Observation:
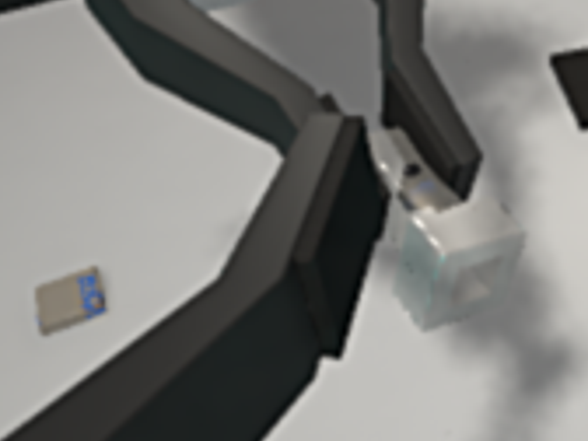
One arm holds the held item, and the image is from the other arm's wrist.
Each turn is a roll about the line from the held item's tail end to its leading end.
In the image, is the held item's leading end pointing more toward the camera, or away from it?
toward

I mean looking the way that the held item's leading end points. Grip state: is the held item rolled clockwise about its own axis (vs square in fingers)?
no
